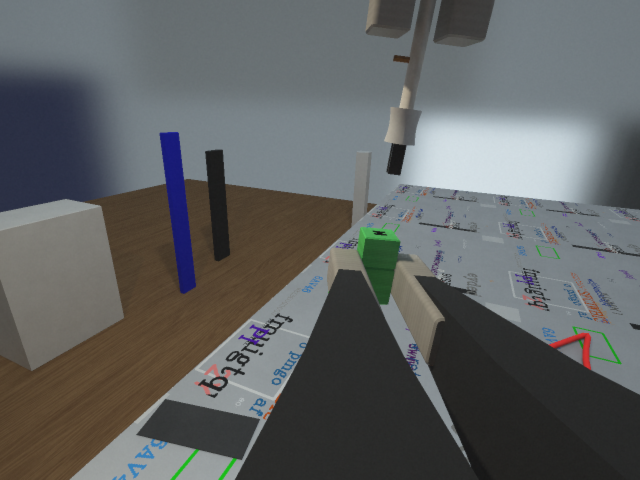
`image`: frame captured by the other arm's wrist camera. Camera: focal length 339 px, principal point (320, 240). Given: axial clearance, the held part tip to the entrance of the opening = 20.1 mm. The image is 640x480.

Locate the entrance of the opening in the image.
(379, 233)
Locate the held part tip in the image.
(393, 173)
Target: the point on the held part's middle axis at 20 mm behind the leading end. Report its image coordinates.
(407, 102)
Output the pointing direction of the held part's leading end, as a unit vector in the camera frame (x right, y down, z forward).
[-0.12, 0.92, 0.37]
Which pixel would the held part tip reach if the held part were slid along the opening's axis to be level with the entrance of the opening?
(382, 236)
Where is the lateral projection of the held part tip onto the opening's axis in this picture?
(390, 172)
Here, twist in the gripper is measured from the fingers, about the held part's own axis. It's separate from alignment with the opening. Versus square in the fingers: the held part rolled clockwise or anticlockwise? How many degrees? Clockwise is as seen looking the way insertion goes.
Unclear from this view: somewhere between 30° clockwise and 7° anticlockwise. A closer look or another angle would help.
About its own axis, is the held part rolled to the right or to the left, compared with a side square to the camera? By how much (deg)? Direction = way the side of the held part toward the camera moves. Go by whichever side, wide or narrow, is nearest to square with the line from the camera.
Hard to tell from this view: somewhere between 13° left and 24° right. I'd look again from closer, or from another side.
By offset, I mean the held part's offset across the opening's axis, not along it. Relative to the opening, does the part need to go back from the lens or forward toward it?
Back from the lens, 3.2 mm.
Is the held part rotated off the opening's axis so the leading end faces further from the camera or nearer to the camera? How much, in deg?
2° further
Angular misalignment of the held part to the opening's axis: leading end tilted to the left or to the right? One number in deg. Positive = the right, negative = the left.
-1
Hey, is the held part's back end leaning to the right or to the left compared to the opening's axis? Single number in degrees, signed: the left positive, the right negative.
-1
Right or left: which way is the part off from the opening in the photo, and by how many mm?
Right, 0.9 mm
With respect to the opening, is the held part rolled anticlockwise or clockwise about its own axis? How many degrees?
Can't tell exactly from this view: probably between 13° clockwise and 24° anticlockwise. A closer look or another angle would help.
